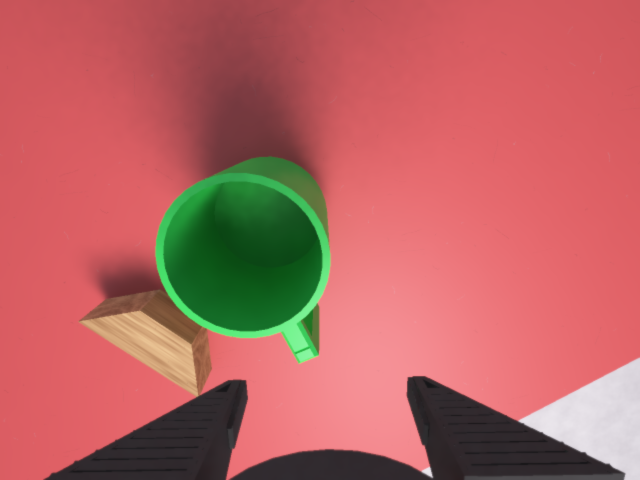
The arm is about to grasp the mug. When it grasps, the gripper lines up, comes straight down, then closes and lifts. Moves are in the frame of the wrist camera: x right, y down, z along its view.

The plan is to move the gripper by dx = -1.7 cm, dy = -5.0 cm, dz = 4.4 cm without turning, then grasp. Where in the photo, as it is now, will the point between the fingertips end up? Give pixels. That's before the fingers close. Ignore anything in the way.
(288, 245)

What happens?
It's held firmly, and lifts cleanly.
